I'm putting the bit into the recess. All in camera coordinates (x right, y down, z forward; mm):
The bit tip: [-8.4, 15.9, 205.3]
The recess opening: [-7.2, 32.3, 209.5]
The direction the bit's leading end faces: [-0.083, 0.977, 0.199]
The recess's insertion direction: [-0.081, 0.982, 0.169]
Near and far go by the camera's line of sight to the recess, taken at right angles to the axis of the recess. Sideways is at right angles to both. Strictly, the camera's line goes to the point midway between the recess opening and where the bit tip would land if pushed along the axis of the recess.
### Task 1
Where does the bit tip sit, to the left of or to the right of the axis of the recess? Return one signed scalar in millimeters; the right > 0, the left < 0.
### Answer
-2.6

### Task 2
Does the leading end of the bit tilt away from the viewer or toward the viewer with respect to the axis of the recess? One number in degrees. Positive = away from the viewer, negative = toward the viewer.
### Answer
1.7

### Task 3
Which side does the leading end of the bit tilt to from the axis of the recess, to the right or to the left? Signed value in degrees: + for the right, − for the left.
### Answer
-0.1

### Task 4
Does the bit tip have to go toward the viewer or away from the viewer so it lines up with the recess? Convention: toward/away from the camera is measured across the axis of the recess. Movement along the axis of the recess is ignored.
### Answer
away
